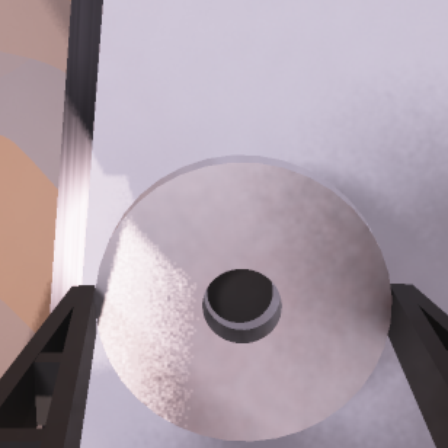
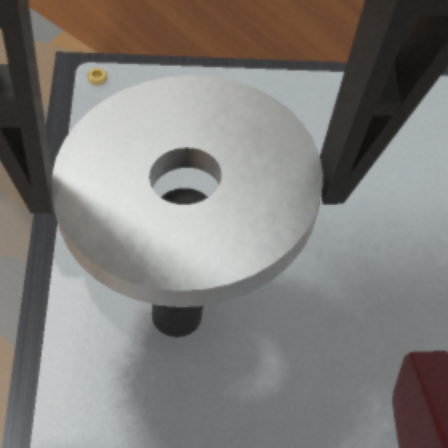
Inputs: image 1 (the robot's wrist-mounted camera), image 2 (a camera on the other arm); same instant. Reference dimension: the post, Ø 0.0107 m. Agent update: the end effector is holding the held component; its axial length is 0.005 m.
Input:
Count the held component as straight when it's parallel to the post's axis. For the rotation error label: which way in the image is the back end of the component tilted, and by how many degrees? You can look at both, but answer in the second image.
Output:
Left, 4°

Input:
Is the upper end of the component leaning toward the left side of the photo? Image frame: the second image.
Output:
Yes

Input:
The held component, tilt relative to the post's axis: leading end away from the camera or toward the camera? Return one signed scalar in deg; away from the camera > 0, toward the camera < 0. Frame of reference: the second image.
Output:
0

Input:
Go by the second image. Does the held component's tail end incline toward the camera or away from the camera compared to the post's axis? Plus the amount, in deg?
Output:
0°
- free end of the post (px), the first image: x=240, y=292
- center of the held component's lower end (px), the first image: x=241, y=293
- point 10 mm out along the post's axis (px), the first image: x=244, y=315
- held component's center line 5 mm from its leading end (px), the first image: x=242, y=305
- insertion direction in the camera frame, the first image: [-0.01, -0.22, 0.98]
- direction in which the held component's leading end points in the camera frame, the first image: [0.06, -0.22, 0.97]
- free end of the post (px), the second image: x=184, y=211
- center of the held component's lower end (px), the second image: x=185, y=195
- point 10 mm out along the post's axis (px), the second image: x=187, y=174
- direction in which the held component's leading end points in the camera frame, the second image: [0.08, 0.44, 0.89]
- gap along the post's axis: 3.3 mm
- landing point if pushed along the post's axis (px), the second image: x=184, y=207
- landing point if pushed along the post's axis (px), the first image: x=240, y=286
